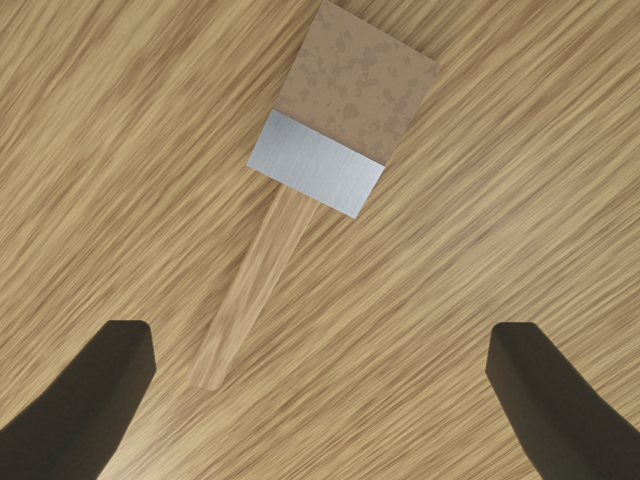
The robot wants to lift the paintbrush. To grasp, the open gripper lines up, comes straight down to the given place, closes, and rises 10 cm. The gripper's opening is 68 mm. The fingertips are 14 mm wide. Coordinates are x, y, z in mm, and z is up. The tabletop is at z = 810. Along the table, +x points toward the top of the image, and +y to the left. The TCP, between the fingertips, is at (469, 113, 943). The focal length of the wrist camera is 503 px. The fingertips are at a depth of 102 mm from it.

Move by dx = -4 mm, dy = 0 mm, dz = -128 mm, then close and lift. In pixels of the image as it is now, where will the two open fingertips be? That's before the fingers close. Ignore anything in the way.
(245, 186) and (399, 187)

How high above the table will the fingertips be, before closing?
5 mm

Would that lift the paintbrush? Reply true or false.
true

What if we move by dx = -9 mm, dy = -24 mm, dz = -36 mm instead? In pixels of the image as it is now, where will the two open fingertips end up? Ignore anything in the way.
(285, 300) and (531, 301)

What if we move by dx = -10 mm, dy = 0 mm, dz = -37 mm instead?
(199, 301) and (442, 302)
